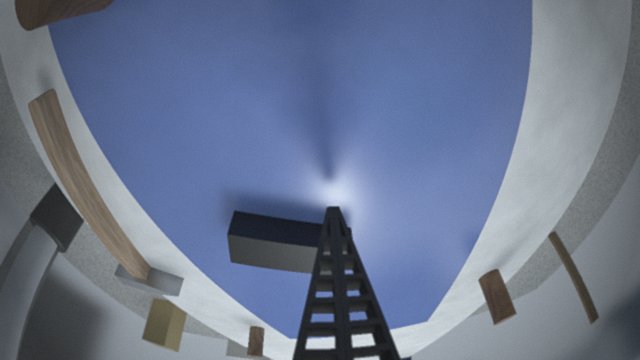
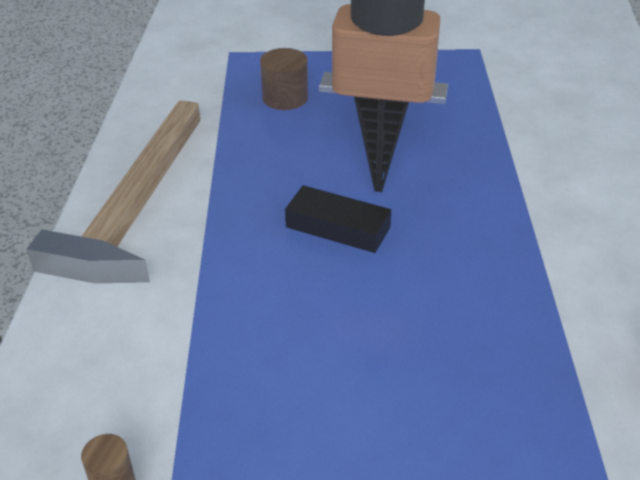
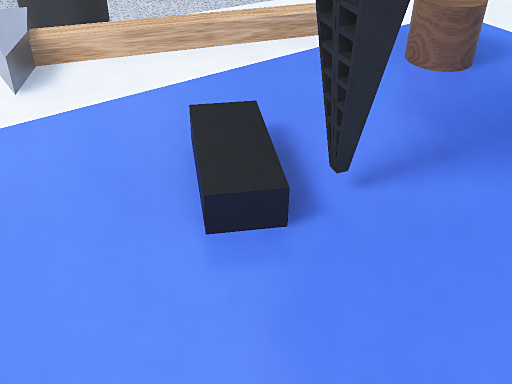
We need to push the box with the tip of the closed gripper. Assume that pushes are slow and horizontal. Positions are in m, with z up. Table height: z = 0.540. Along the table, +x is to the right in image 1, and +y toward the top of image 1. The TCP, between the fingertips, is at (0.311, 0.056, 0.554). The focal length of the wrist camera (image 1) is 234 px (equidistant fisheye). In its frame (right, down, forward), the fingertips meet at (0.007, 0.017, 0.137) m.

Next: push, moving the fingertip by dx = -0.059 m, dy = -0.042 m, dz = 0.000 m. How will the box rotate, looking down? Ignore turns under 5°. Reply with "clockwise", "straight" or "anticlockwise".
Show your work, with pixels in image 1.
The push goes from (332, 209) to (250, 248).
In image 1, it goes mostly left.
The center of mass is at (289, 246).
The push's line passes above the center of mass.
Pushing left, above the center of mass, turns it counterclockwise.
Answer: anticlockwise
